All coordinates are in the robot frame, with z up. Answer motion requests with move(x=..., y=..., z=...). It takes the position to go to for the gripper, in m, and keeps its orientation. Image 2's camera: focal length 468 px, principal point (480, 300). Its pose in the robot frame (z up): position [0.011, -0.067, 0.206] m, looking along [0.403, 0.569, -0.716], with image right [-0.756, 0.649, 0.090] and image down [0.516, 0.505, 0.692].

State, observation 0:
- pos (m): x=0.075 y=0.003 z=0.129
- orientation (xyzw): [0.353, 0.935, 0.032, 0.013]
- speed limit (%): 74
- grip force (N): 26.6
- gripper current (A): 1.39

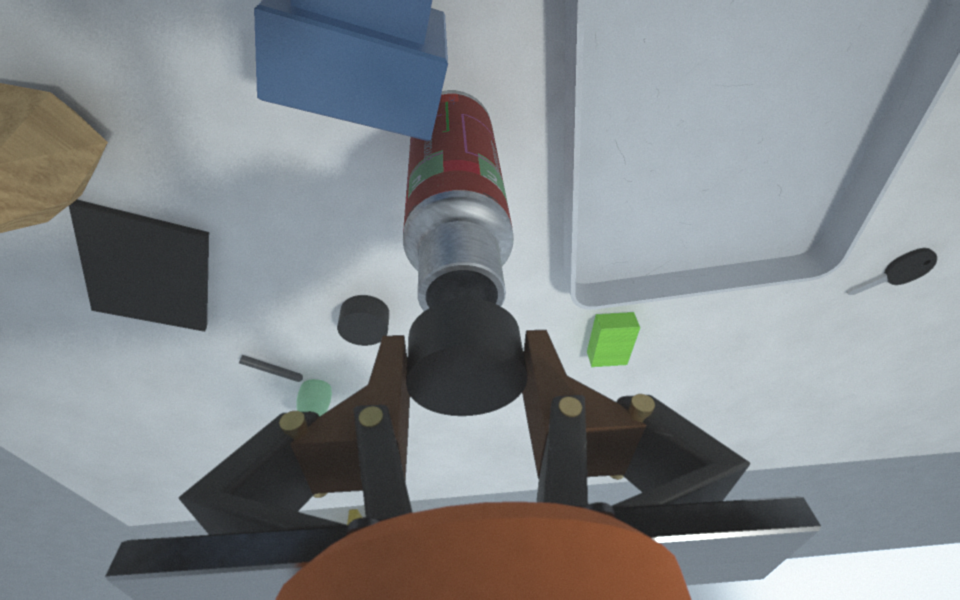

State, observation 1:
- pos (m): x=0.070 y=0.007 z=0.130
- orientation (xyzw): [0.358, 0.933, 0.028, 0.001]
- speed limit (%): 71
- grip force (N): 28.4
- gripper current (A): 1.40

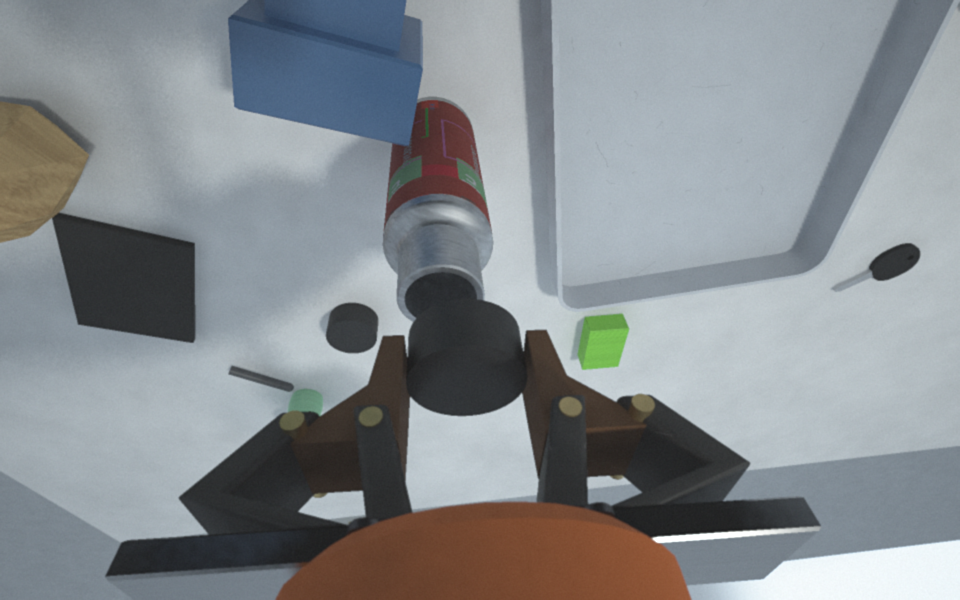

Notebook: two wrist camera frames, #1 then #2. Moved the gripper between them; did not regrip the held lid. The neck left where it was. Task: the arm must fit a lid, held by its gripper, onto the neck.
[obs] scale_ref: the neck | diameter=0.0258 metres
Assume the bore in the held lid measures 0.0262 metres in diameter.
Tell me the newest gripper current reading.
1.40 A
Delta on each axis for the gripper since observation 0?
x=-0.005 y=0.004 z=0.001
